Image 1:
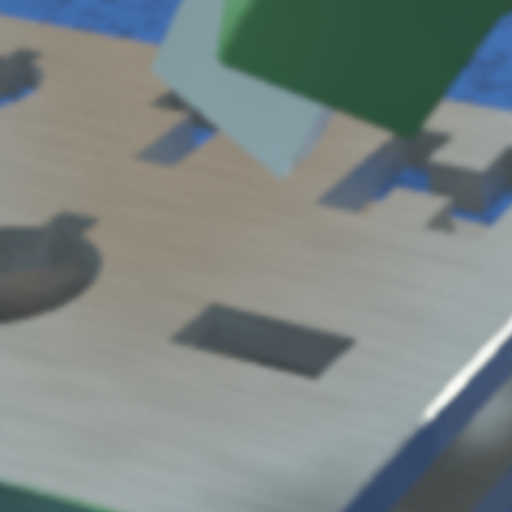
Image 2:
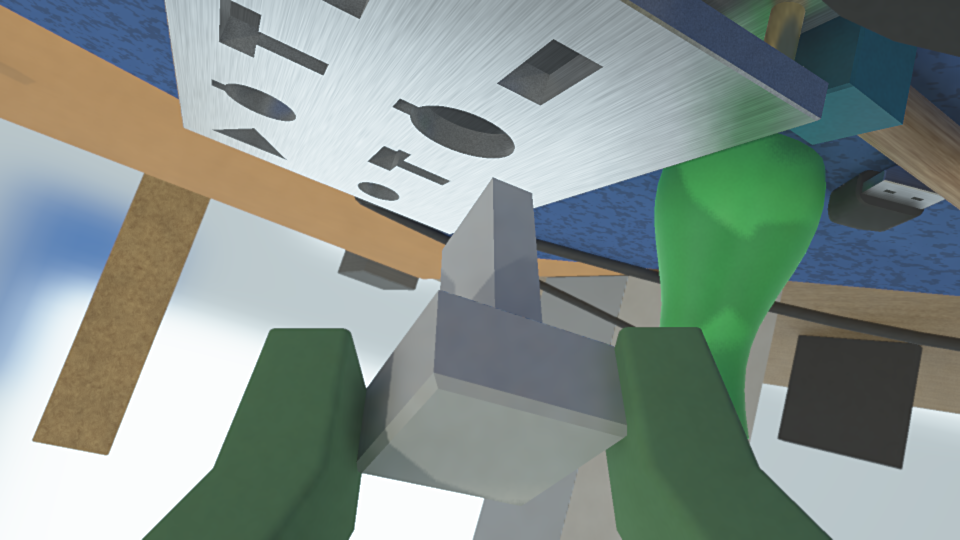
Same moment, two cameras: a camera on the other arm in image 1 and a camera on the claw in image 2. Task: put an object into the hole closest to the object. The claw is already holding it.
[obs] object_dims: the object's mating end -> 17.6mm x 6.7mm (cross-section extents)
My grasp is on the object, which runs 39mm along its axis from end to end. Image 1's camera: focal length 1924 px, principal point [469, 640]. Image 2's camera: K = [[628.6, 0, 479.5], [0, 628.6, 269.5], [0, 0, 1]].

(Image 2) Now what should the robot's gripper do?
Tilt the object's tail end 13° to the left and 32° further from the camera, pivoting on its tip. Shift the object 2.5 mm to the right. Then guide it straight in.
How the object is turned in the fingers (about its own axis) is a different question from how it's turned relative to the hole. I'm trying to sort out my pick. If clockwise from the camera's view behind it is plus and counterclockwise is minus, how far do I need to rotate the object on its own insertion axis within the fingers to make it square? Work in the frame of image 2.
-28°
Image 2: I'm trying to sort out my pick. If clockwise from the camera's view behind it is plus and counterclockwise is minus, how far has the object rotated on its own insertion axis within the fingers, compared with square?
28°
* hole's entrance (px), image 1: [262, 340]
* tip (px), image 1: [231, 113]
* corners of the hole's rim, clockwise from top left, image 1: [167, 341], [212, 302], [358, 339], [316, 380]
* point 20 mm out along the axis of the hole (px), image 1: [239, 179]
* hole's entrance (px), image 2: [546, 75]
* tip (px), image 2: [485, 221]
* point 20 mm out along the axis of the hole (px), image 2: [512, 187]
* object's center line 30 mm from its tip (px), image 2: [485, 387]
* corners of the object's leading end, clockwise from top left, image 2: [492, 175], [532, 191], [478, 260], [442, 248]
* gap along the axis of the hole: 26.4 mm
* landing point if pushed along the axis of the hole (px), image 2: [530, 73]
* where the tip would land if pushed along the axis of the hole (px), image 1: [261, 328]
